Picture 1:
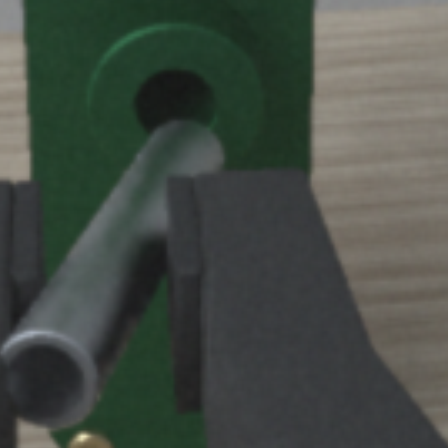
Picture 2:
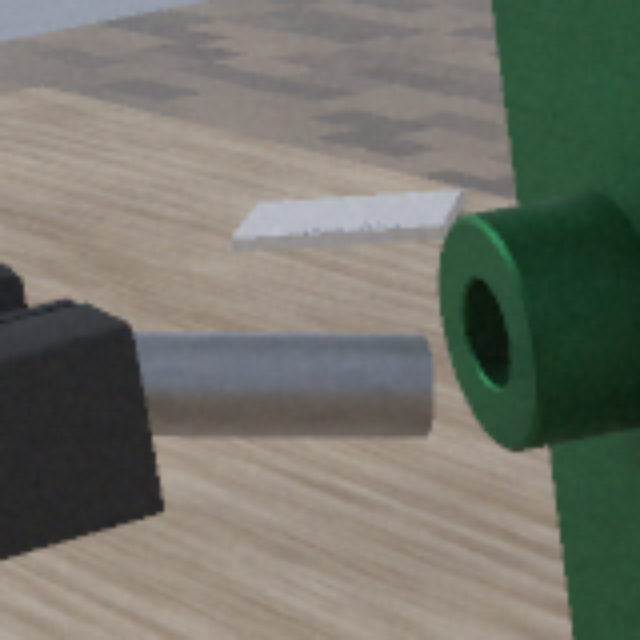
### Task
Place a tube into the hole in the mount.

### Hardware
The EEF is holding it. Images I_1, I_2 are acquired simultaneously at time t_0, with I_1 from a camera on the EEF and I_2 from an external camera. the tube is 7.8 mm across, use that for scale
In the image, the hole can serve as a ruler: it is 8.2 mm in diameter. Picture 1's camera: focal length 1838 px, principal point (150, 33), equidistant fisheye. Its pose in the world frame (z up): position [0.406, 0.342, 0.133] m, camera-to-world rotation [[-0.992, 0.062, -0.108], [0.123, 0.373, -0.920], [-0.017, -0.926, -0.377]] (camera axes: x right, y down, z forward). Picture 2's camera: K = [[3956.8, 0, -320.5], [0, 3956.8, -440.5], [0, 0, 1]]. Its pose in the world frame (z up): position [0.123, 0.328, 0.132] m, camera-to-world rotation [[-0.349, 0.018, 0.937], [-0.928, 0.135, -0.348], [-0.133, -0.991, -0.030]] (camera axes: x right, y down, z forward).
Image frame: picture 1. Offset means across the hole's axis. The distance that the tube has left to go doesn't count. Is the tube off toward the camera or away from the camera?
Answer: away from the camera
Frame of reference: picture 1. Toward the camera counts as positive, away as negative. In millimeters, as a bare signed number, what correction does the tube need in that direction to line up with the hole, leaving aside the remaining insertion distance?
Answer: 2.8
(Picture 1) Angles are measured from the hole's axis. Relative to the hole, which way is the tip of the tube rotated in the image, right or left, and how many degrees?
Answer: Right, 10 degrees
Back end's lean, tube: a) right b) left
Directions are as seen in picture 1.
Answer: b
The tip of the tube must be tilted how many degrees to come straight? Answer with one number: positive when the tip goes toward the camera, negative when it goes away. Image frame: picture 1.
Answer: +9°
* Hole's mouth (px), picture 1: (175, 107)
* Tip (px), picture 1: (184, 157)
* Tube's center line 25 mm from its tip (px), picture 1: (131, 243)
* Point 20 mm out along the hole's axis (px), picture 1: (174, 198)
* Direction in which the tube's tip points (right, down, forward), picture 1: [0.20, -0.23, 0.95]
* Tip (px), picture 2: (423, 386)
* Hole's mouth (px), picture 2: (485, 333)
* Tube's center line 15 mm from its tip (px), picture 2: (225, 384)
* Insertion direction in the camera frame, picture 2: [0.97, -0.14, 0.21]
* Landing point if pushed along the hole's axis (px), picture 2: (495, 372)
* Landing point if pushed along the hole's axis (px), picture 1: (184, 132)
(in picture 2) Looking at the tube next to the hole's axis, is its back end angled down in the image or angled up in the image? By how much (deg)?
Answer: 11° up
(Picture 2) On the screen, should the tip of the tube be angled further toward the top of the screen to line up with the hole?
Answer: Yes
